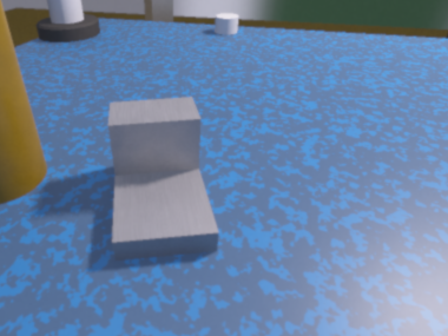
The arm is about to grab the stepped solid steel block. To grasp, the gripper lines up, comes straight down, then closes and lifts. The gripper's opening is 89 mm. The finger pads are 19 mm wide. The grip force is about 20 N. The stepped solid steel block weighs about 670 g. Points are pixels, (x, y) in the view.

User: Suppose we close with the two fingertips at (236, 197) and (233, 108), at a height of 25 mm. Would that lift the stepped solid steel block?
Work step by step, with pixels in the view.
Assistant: Way in: clear.
Between the pads: nothing. They close 9 mm to the side of it.
Answer: No.
